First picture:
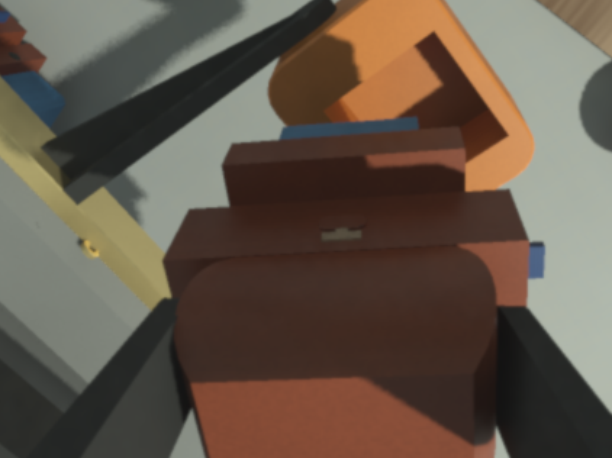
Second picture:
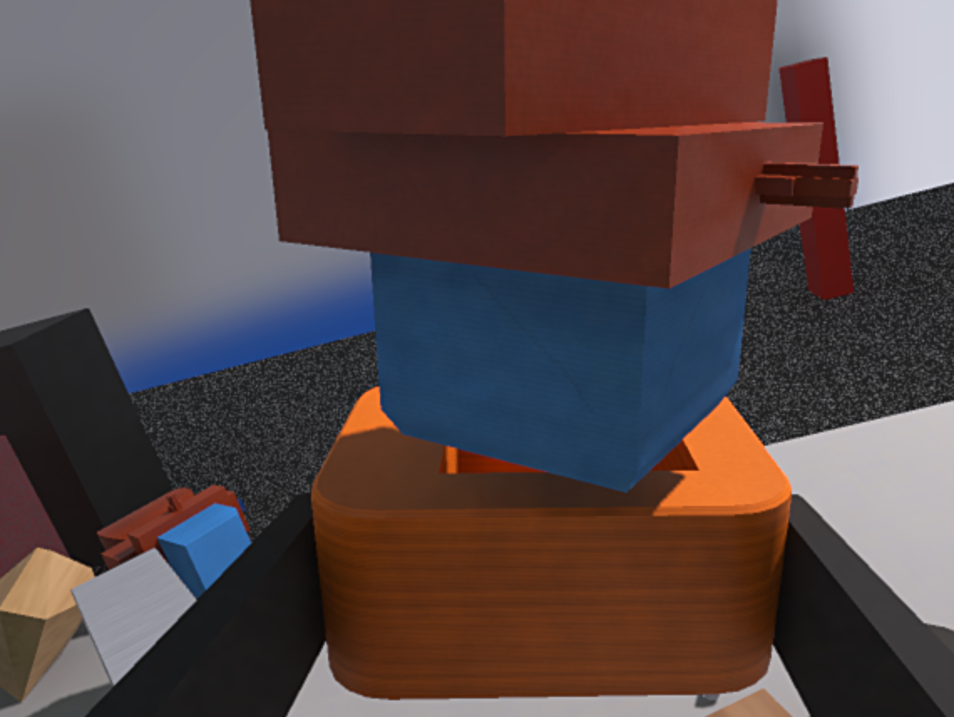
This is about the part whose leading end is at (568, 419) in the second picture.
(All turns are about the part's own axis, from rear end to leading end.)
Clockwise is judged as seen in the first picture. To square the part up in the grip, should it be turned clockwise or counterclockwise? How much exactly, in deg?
Clockwise, 6°
